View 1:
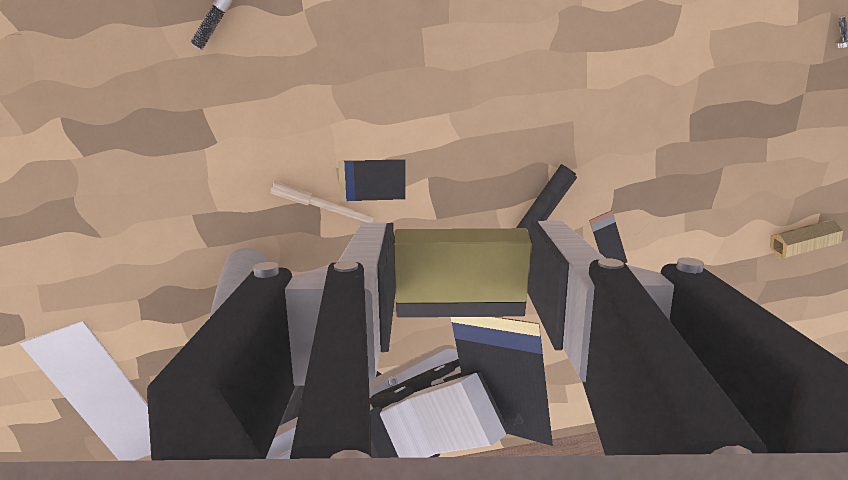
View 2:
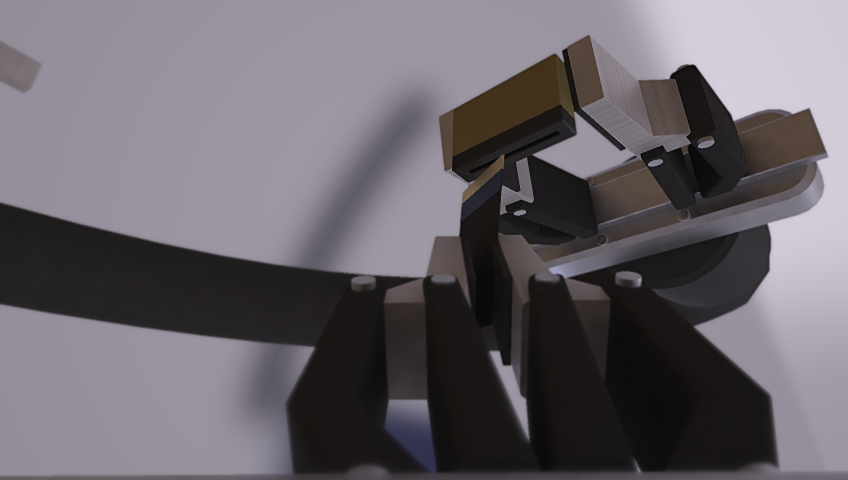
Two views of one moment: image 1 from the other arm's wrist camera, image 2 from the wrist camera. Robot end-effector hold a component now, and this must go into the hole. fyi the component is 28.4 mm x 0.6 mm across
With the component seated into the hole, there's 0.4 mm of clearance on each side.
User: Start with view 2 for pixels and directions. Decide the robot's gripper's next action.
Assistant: Swing the component's tail end 5 degrees right and 10 degrees closer to the camera, pivoting on its tip. Roll it 30 degrees clockwise, as seen from its tail end. Move the component 8.3 mm right and 4.7 mm closer to the camera. Then push it straight in.

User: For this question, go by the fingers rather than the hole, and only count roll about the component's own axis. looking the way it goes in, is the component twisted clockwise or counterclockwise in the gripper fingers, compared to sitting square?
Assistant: clockwise

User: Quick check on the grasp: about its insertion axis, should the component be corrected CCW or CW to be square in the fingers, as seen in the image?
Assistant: CCW
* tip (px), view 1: x=492, y=316
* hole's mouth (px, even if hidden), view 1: x=459, y=309
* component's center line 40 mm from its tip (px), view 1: x=508, y=423
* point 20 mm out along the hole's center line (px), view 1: x=458, y=362
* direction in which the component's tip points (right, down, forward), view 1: [-0.18, -0.91, -0.38]
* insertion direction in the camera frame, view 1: [-0.01, -0.88, -0.48]
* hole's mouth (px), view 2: x=511, y=154
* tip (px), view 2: x=481, y=175
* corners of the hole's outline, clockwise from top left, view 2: x=467, y=172, x=557, y=131, x=559, y=134, x=470, y=174
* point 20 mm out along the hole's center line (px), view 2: x=513, y=216
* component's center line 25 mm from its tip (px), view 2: x=474, y=259
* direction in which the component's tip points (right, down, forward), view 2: [0.11, -0.95, 0.31]
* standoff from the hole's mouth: 3.3 mm
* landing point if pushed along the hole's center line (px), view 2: x=481, y=165
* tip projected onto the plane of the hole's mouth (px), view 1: x=492, y=307

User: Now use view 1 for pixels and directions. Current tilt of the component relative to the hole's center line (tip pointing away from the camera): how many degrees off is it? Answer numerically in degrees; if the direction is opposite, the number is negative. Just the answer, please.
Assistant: 4

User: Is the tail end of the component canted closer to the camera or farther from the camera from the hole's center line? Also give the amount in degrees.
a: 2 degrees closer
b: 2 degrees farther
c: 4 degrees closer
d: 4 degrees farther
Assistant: c
